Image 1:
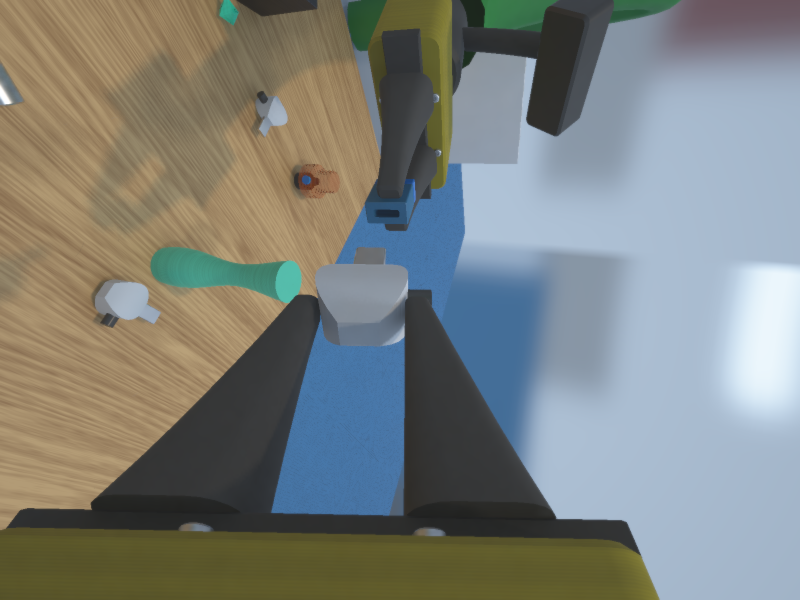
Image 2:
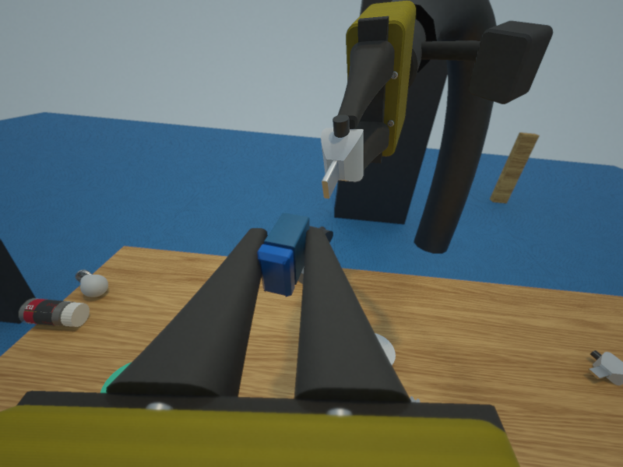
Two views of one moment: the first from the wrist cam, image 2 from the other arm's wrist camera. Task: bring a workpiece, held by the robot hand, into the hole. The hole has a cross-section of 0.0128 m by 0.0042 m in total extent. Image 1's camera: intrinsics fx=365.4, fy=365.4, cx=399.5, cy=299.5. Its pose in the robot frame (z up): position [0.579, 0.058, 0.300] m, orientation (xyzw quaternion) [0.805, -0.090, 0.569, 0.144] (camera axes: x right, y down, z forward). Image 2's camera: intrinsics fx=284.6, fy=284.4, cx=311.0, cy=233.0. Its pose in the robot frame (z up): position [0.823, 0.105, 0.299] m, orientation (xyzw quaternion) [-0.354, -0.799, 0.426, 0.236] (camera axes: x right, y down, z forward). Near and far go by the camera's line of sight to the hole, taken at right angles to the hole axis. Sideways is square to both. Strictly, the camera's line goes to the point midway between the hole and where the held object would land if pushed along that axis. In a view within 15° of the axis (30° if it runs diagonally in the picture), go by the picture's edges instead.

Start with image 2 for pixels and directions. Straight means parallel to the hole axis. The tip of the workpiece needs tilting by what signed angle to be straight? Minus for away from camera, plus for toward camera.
+11°

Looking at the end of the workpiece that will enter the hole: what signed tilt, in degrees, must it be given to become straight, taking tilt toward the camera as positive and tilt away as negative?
11°

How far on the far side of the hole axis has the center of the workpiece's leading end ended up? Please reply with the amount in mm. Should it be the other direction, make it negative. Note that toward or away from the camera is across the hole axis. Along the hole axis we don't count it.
-3.2

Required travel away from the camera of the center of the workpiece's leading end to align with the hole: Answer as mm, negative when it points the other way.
3.2

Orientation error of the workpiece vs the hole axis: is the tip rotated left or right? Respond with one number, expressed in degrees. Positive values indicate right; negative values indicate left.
0

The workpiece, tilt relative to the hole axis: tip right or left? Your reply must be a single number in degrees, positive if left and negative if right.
0

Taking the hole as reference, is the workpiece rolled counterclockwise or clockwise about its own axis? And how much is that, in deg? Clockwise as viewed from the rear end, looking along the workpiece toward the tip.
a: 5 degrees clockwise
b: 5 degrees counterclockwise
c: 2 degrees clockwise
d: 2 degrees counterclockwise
a
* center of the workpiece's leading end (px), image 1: (371, 250)
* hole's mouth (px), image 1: (386, 213)
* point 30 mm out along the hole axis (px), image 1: (371, 250)
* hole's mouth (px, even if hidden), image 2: (296, 233)
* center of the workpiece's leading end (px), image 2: (325, 190)
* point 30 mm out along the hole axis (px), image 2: (315, 197)
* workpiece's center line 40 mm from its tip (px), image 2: (346, 148)
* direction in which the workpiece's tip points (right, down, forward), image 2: [-0.34, 0.72, -0.61]
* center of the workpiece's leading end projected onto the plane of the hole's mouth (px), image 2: (305, 231)
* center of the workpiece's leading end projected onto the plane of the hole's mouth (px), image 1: (389, 206)

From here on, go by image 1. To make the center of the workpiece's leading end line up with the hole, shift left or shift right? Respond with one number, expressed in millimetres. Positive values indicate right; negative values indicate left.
0.0
